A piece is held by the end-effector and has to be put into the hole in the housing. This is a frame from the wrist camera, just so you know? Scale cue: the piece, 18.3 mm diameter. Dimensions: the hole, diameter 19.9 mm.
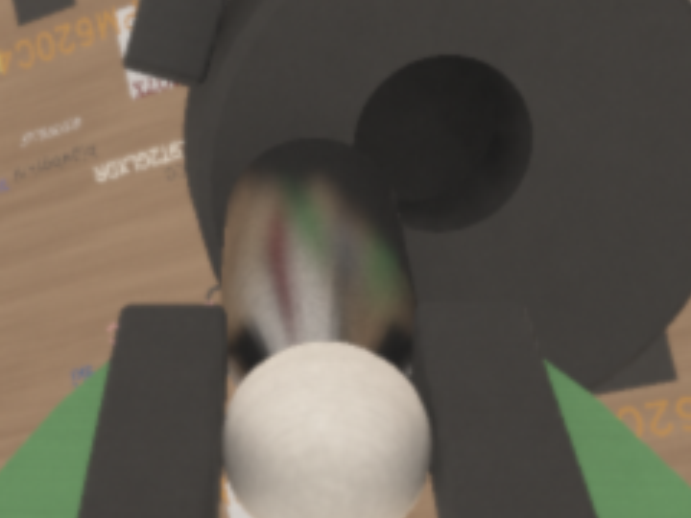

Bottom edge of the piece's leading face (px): [308, 289]

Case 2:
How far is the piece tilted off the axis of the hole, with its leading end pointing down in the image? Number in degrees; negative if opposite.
-9.0

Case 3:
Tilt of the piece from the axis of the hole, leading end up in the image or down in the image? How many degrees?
Up, 9.0°
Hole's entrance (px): [443, 145]

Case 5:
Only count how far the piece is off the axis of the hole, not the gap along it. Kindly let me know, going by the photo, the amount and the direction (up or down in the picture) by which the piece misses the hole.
Down, 7 mm

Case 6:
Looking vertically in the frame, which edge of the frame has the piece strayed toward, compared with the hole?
The bottom edge
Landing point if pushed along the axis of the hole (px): [303, 204]
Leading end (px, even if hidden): [311, 217]
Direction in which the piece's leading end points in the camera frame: [0.10, -0.43, 0.90]

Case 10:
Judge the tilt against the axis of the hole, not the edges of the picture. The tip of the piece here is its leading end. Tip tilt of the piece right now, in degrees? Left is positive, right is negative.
-6.1°

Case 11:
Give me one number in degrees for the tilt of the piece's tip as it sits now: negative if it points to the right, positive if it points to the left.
-6.1°
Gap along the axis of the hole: 6 mm
